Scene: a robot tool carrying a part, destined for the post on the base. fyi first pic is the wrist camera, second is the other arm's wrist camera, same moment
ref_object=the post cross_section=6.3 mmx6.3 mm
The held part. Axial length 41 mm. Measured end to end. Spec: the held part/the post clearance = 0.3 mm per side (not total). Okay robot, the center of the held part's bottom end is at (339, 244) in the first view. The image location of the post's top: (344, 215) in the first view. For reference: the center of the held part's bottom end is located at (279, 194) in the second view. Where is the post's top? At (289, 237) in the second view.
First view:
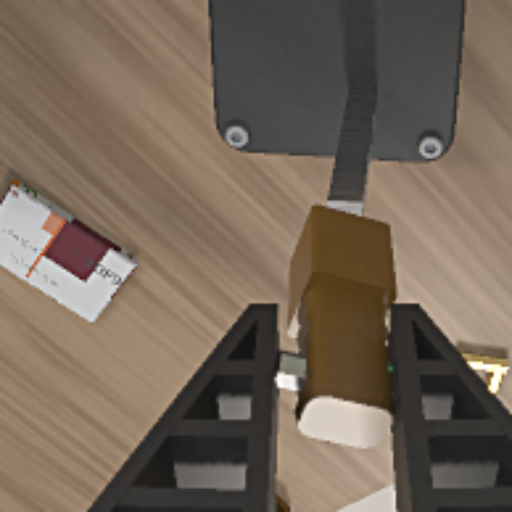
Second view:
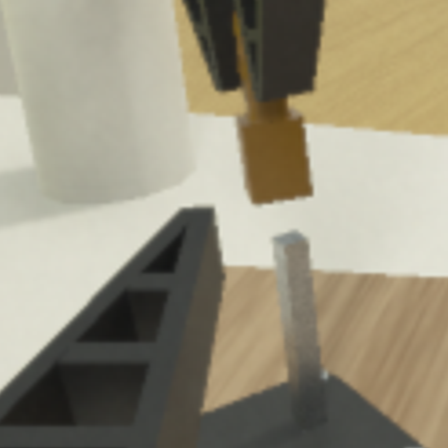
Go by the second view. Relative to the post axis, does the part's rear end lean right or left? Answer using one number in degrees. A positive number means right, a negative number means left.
-1

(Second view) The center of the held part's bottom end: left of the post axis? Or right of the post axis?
Left

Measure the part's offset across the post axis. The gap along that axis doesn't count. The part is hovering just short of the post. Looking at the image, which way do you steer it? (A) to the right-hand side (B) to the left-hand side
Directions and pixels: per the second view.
A

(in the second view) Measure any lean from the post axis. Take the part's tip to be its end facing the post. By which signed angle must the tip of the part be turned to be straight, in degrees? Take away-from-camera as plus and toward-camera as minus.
+7°

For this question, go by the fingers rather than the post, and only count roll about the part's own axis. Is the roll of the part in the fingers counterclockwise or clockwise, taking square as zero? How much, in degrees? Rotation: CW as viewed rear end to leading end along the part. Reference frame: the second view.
Clockwise, 18 degrees

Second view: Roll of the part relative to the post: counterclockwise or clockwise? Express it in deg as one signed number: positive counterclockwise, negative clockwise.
-18

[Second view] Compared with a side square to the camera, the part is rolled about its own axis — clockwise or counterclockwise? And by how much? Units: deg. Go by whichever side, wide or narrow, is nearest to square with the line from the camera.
Hard to tell from this view: somewhere between 10 degrees clockwise and 18 degrees counterclockwise. A closer look or another angle would help.

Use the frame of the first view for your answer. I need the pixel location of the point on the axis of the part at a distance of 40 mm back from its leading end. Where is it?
(345, 419)

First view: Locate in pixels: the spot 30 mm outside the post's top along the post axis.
(327, 321)

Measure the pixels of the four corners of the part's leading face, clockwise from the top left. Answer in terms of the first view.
(313, 201), (391, 223), (363, 284), (288, 265)

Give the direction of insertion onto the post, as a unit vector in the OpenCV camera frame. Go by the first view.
[0.11, -0.62, 0.78]

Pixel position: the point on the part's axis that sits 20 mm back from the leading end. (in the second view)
(267, 107)

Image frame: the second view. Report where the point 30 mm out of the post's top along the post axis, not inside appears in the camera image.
(275, 113)

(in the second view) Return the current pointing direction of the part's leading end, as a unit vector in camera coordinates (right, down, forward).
[0.10, 0.96, 0.28]

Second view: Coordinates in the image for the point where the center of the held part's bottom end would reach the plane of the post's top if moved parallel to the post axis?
(284, 239)

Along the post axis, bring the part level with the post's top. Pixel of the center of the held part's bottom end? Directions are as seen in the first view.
(345, 209)
